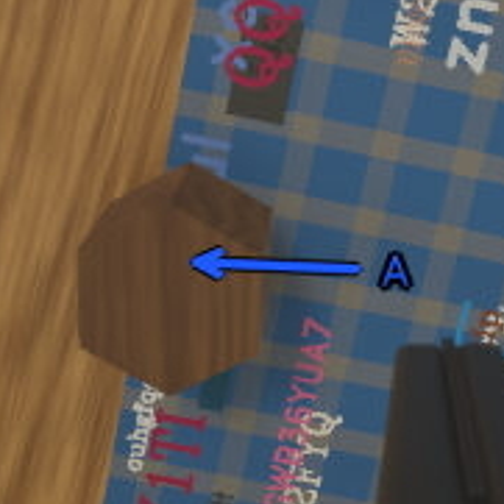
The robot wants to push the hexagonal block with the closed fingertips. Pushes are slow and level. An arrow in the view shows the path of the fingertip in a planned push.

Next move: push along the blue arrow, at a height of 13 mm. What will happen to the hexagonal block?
It slides along with almost no turn.

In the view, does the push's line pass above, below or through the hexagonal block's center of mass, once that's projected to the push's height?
Through it

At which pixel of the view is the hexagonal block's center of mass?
(180, 274)

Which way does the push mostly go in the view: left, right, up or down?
left

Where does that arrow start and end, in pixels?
From (356, 269) to (197, 262)
